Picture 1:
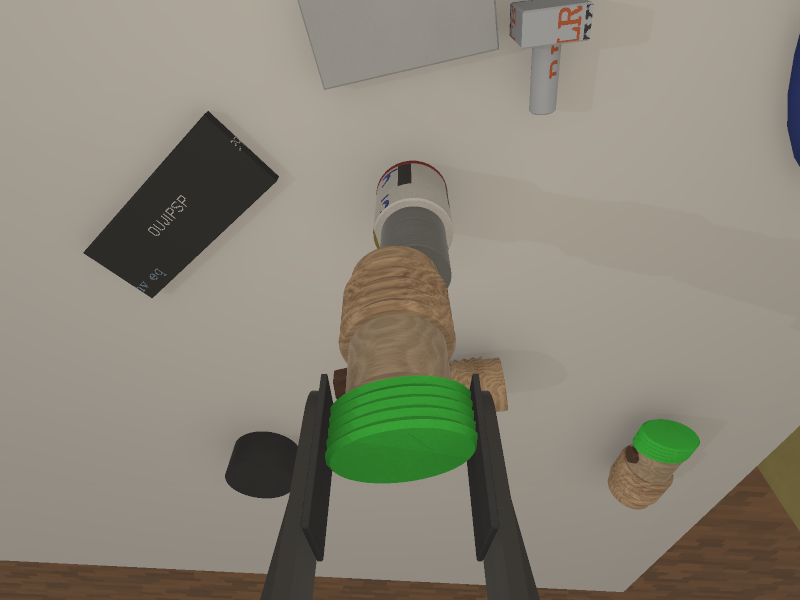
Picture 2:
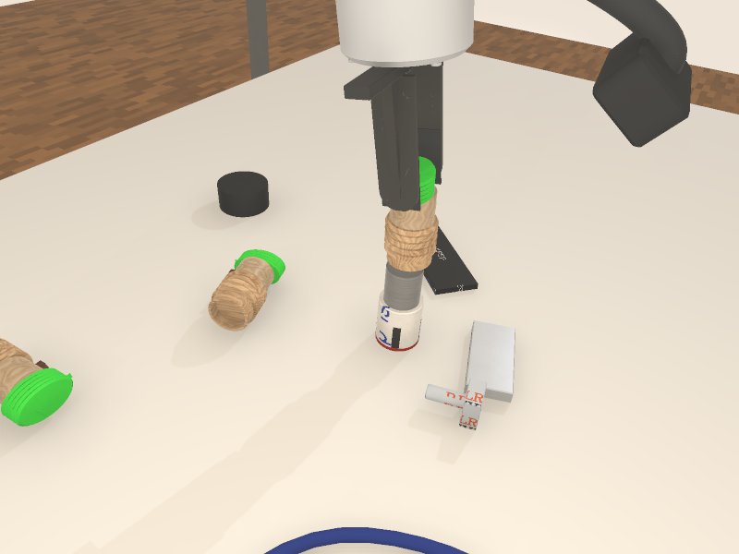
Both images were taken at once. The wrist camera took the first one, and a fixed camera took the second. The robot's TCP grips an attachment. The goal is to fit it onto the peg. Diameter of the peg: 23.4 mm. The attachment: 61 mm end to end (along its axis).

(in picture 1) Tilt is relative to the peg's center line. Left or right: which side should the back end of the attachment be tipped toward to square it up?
Left
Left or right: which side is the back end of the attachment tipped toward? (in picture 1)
Right
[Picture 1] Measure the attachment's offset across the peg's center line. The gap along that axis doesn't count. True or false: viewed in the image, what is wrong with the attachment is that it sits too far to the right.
False
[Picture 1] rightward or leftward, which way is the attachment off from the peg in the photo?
leftward
